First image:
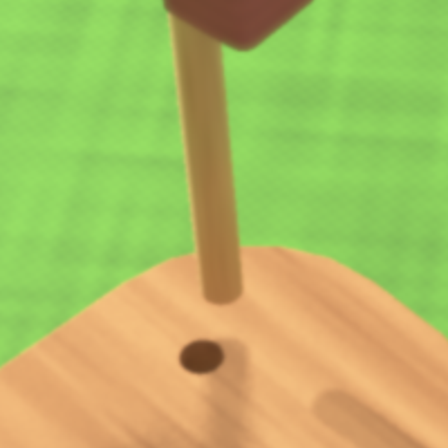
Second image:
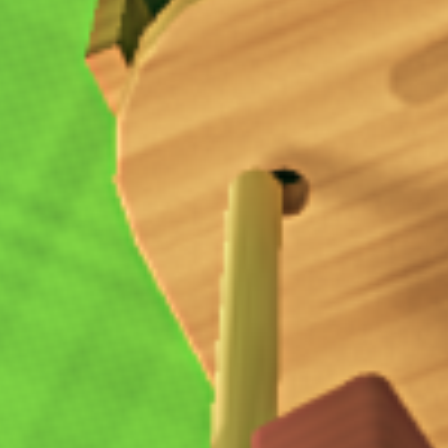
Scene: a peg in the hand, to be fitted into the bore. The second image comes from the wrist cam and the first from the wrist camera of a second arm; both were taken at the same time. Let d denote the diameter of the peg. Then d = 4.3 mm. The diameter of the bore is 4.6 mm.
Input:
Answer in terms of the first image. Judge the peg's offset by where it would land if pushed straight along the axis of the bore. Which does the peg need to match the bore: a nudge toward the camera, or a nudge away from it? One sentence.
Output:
It needs a nudge toward the camera.

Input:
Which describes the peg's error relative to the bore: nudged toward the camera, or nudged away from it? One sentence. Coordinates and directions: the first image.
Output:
It's nudged away from the camera.

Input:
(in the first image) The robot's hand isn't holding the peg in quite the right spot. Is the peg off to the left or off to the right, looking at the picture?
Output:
It's off to the right.

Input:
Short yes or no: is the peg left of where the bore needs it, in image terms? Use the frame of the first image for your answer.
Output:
No

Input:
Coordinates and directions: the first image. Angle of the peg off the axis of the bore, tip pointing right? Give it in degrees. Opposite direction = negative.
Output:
-1
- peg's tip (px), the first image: (221, 289)
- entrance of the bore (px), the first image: (201, 356)
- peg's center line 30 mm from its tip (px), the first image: (198, 60)
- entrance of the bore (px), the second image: (284, 193)
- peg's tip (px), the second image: (255, 193)
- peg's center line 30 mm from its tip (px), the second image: (246, 393)
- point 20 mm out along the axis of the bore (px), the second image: (284, 317)
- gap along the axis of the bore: 0.0065 m
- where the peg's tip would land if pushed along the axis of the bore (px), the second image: (256, 157)
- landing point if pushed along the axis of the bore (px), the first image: (227, 331)

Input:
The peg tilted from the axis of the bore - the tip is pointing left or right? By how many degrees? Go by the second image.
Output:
right, 1°
